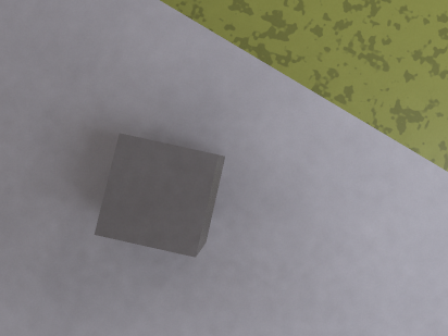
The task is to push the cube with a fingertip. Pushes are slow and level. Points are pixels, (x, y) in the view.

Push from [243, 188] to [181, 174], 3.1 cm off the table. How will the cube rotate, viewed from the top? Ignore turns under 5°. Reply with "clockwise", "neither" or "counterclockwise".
counterclockwise
